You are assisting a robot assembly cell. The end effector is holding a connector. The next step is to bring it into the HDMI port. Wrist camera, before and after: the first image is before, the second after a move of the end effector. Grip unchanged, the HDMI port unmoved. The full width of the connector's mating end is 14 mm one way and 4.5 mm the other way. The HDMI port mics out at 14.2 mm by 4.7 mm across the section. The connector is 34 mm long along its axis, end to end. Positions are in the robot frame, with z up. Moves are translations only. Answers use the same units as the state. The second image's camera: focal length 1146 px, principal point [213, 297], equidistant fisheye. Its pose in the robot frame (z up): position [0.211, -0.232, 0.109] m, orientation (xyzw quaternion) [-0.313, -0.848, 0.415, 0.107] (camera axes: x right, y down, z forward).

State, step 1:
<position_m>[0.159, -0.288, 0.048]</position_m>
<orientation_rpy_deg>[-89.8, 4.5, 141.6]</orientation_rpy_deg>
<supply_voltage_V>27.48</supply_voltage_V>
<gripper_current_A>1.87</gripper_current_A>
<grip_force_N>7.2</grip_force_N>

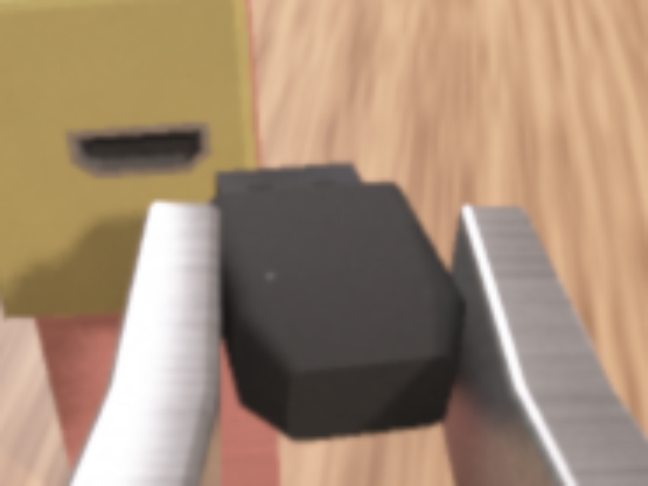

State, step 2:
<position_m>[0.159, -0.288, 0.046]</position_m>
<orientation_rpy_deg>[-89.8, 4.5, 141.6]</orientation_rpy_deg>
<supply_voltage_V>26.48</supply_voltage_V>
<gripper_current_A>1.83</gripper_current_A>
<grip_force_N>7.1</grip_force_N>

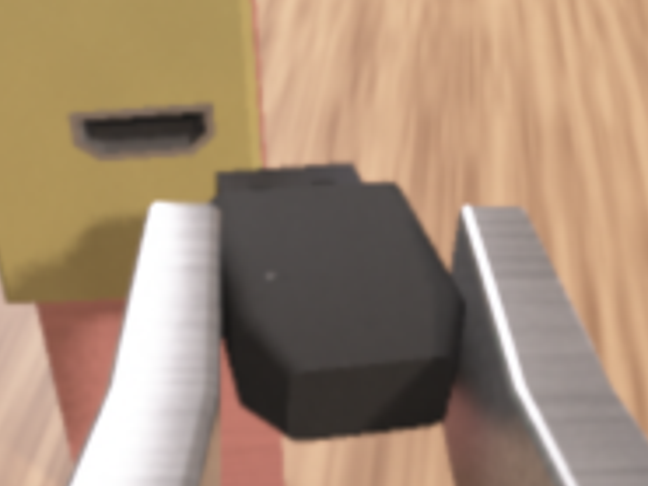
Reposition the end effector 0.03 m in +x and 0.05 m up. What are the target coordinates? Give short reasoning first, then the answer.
Now at [0.159, -0.288, 0.046]
Move by [0.030, 0.000, 0.050]
x: 0.159 + 0.030 = 0.189
y: -0.288 + 0.000 = -0.288
z: 0.046 + 0.050 = 0.096
Answer: [0.189, -0.288, 0.096]

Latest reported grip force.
7.1 N
